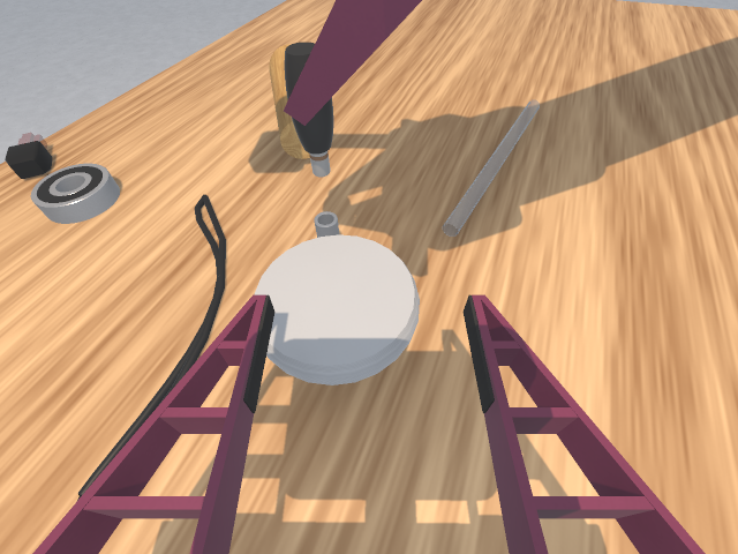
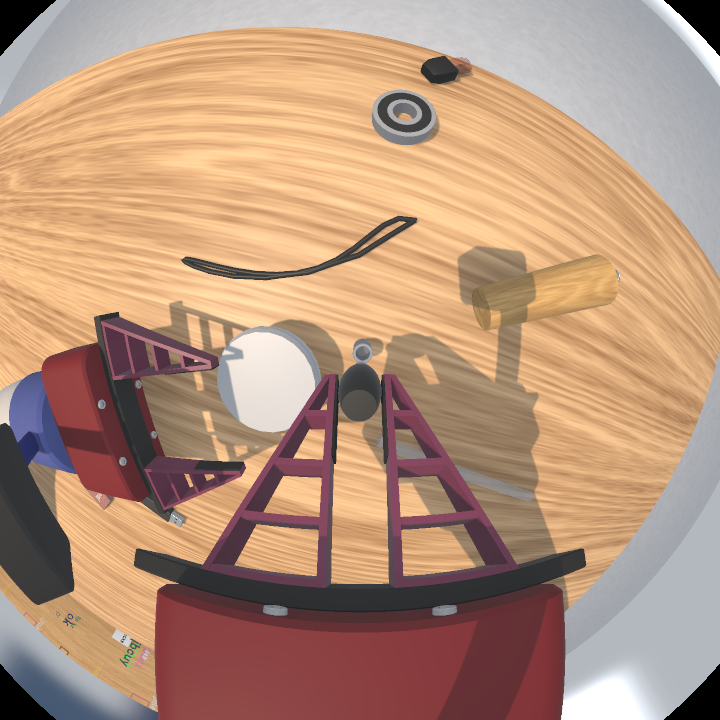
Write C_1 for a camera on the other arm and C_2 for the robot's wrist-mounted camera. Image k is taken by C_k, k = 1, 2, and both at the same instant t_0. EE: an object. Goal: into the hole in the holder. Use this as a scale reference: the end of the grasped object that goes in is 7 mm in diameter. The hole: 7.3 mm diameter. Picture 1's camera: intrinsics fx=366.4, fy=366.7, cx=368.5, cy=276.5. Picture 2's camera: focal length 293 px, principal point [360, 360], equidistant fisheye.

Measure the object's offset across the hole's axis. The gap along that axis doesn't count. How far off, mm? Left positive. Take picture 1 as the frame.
-1.3 mm
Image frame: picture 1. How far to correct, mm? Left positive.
1.3 mm
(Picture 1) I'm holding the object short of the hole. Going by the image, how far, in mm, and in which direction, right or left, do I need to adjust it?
1.3 mm, left
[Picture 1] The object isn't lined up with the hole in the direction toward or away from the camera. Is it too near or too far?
Too near
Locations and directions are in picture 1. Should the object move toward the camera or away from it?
away
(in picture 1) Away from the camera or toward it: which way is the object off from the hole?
toward
